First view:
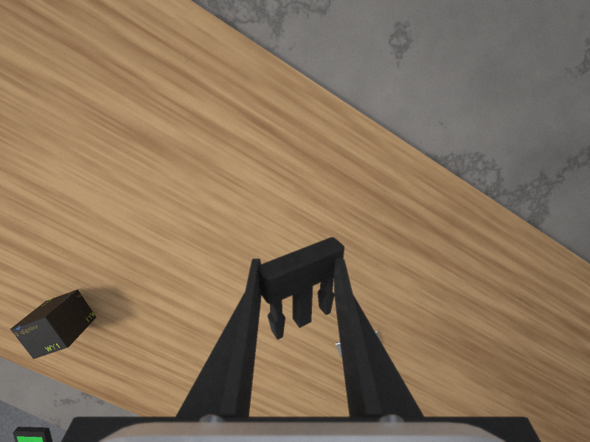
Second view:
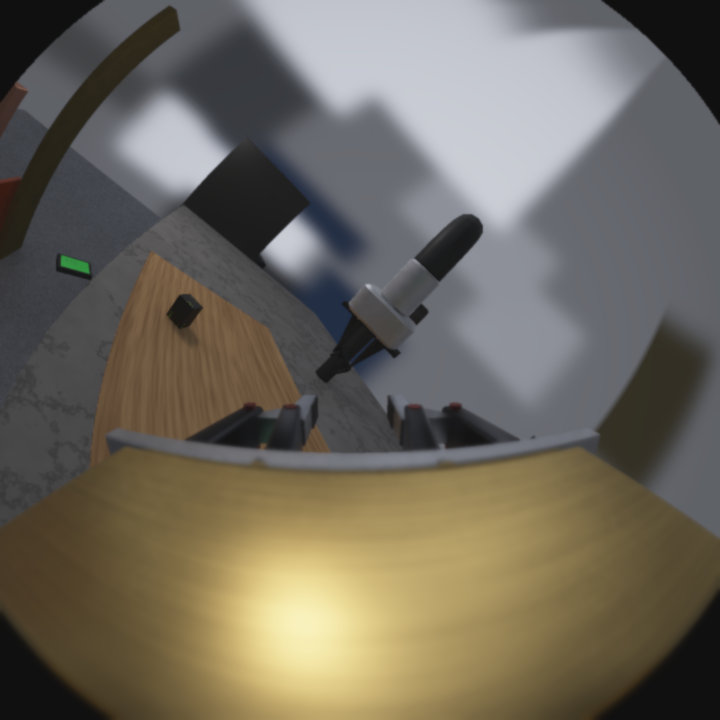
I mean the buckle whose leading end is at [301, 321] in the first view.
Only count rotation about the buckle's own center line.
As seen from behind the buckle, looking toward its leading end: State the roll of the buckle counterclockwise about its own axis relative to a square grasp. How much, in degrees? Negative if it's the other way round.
+31
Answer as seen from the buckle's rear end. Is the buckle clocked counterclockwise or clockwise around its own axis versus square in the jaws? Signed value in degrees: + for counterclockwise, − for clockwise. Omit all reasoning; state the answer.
+31
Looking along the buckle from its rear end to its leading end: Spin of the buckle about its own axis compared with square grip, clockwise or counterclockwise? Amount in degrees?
counterclockwise, 31 deg
